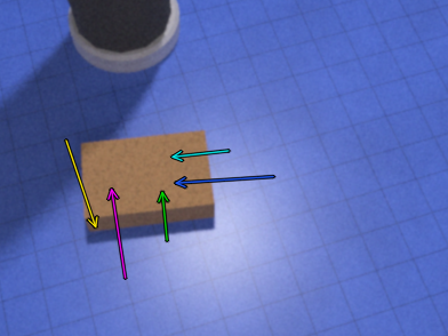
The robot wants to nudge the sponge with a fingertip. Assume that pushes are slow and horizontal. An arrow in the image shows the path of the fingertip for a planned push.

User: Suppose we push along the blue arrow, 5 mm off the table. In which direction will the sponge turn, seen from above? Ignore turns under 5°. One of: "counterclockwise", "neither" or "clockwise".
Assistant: neither
